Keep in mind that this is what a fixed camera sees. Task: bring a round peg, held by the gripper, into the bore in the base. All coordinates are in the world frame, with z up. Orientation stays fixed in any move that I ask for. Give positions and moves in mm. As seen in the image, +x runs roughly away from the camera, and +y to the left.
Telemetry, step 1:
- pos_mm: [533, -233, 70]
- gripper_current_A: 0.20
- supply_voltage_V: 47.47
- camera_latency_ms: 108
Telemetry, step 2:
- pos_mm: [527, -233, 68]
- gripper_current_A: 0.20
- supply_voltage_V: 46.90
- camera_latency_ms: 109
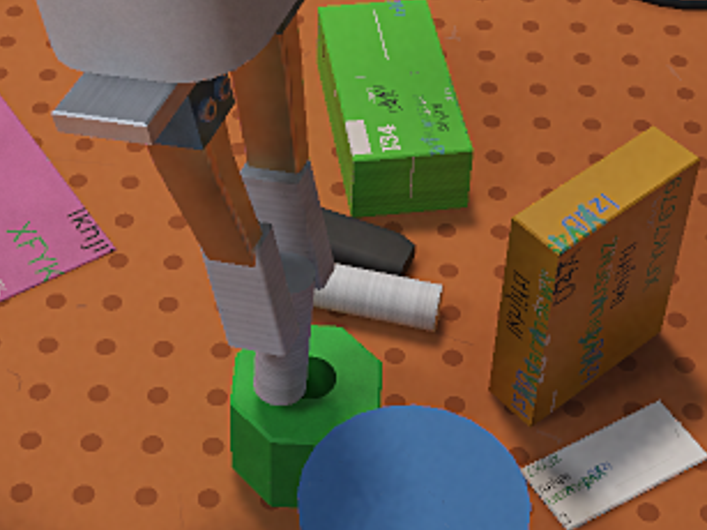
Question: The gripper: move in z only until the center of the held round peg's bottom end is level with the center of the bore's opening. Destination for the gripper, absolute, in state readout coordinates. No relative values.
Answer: [527, -233, 63]
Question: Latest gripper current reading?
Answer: 0.20 A
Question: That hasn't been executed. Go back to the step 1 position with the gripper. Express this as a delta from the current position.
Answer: [6, 0, 2]
